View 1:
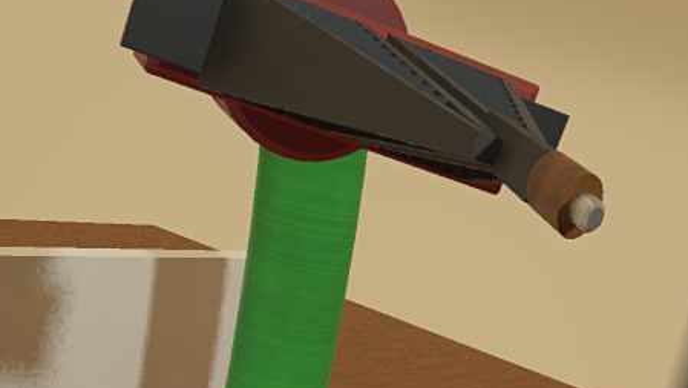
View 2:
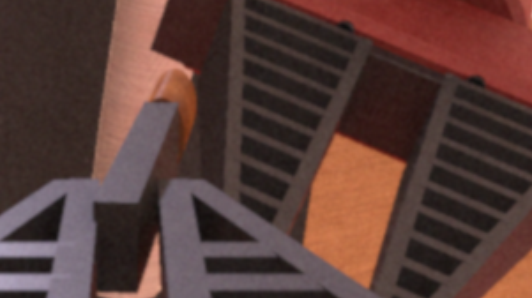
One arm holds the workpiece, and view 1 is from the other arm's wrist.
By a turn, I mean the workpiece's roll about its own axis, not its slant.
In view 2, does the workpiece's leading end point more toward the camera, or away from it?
away
